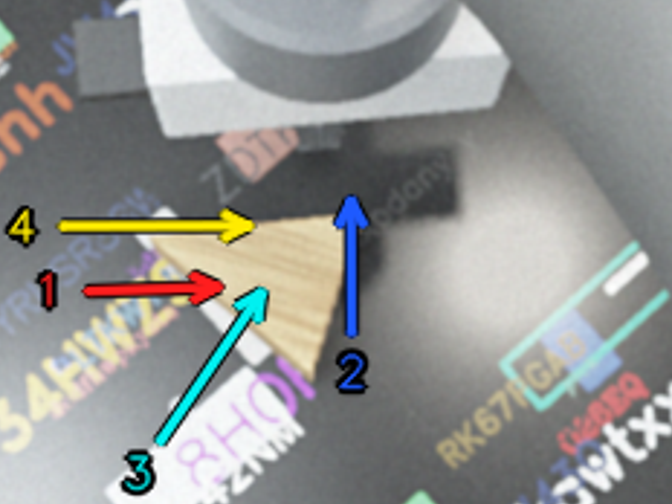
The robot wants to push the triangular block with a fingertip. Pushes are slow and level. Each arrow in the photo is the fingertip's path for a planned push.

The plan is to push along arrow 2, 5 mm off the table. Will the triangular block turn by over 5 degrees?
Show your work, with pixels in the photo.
The push goes from (351, 332) to (351, 200).
In the photo, it goes mostly up.
The center of mass is at (273, 282). Projected to the push's height, it's at (273, 287).
The push's line passes right of the center of mass.
Pushing up, right of the center of mass, turns it counterclockwise.
Answer: Yes
